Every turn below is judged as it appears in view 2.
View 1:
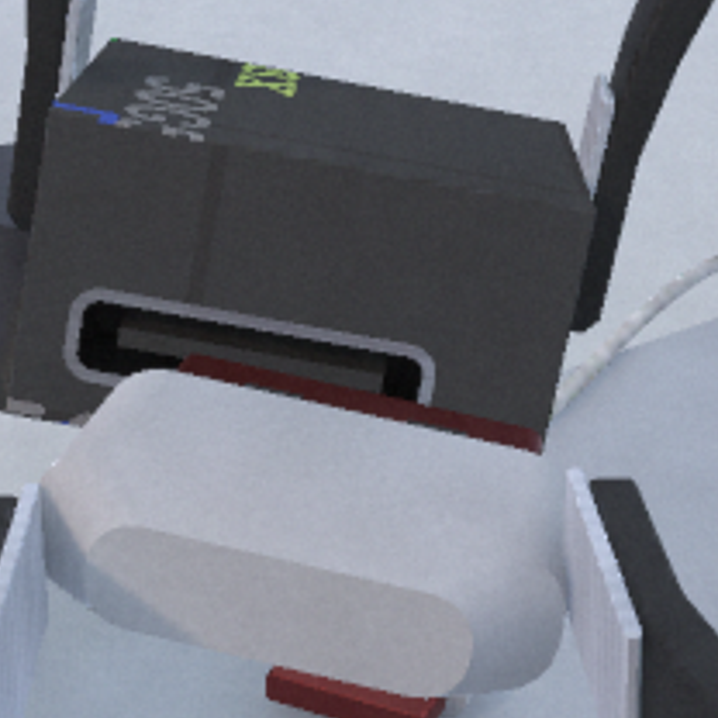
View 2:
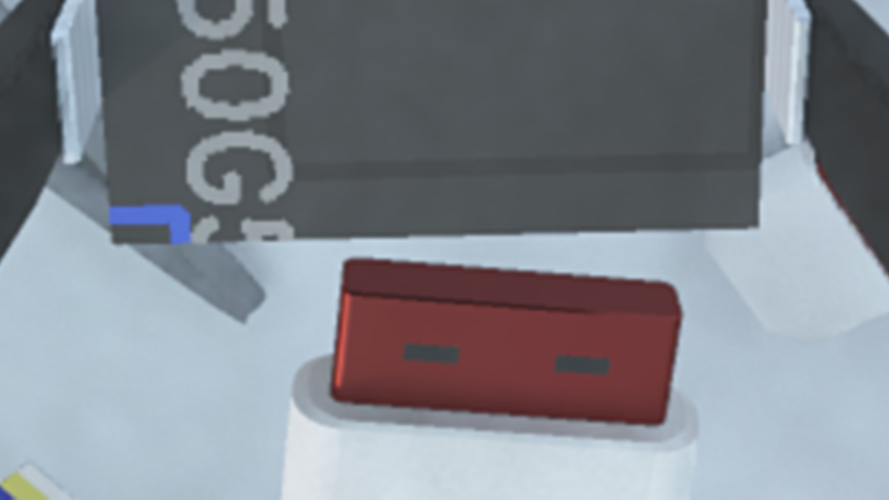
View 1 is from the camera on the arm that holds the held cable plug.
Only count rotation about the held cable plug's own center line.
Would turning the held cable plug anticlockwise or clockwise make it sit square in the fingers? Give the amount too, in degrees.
11 degrees clockwise
